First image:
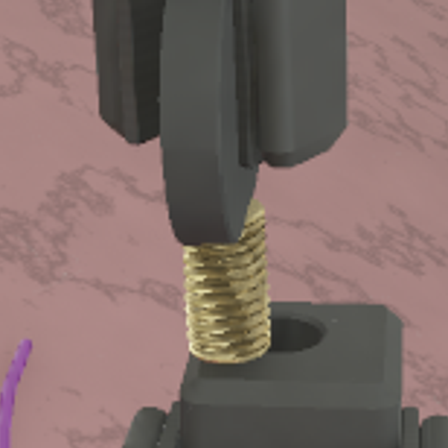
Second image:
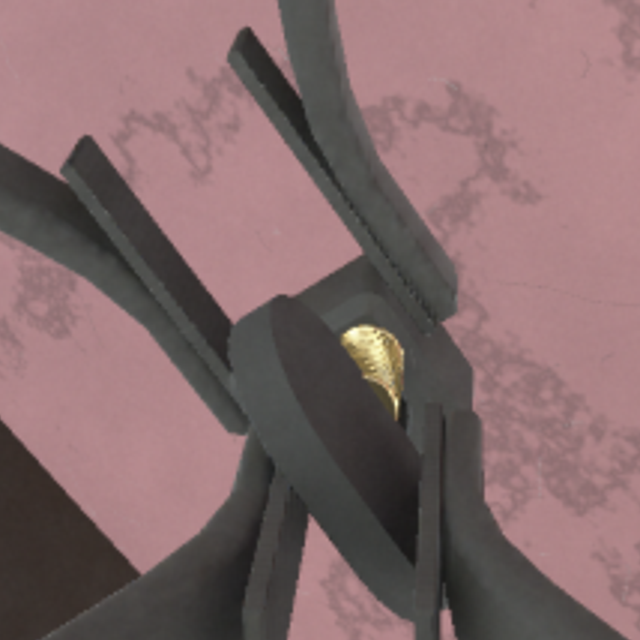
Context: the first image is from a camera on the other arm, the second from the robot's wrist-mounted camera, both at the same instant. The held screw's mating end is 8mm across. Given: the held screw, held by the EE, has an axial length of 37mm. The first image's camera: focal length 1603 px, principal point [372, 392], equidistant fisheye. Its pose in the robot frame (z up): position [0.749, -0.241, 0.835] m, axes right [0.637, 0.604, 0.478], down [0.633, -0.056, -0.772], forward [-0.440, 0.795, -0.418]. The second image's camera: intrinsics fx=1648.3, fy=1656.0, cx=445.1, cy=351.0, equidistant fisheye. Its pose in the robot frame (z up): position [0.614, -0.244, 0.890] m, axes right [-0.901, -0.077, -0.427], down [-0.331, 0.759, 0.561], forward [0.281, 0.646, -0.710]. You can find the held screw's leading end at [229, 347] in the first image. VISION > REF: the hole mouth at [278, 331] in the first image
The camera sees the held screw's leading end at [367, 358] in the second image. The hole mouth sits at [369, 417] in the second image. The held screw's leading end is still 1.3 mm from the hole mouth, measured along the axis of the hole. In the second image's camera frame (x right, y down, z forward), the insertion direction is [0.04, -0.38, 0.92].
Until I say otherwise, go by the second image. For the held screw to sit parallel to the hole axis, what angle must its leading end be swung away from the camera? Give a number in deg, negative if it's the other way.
-1

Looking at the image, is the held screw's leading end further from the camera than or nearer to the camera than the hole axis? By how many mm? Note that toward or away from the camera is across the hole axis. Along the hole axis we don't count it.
nearer, 7.4 mm

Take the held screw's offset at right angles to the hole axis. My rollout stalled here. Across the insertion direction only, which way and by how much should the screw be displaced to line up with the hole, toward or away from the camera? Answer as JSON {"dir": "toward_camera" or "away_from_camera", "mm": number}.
{"dir": "away_from_camera", "mm": 7.4}

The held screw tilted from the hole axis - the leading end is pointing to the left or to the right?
left

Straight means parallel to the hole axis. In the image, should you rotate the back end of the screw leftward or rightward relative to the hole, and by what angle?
Leftward, 2°
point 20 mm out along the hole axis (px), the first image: [277, 137]
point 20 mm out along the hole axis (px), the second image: [353, 501]
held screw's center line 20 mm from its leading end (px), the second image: [356, 436]
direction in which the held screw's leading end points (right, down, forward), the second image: [0.01, -0.37, 0.93]
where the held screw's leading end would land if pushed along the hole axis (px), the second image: [368, 353]
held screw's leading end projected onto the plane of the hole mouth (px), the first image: [230, 359]
